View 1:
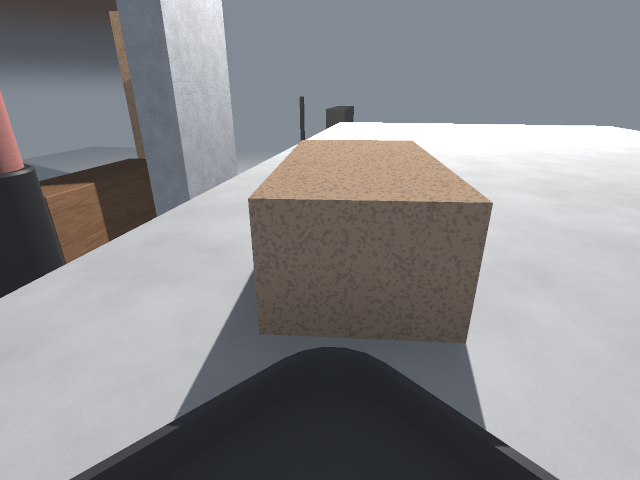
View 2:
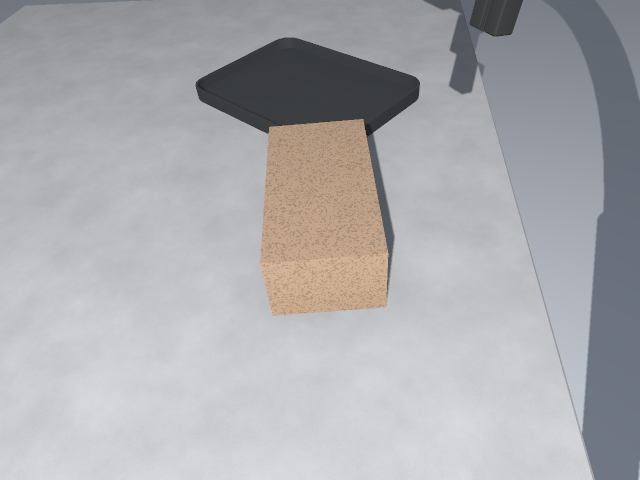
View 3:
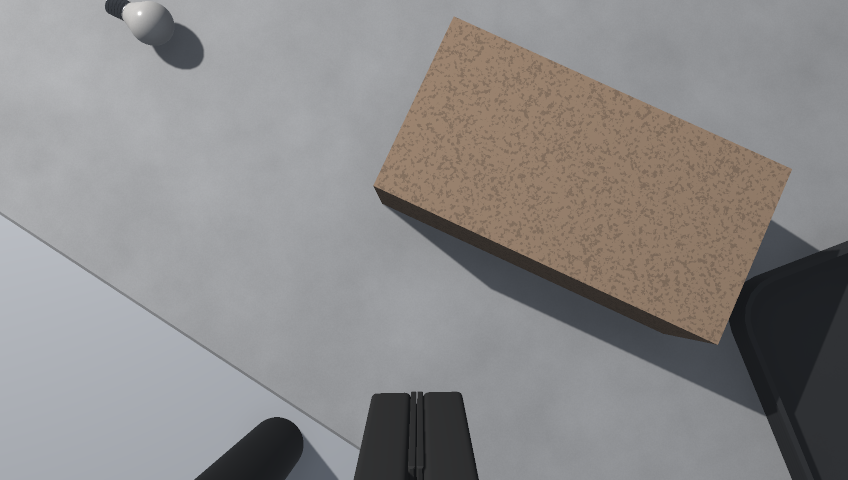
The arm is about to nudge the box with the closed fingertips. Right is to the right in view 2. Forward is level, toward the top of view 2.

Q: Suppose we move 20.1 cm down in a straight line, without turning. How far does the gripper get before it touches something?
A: About 19.7 cm
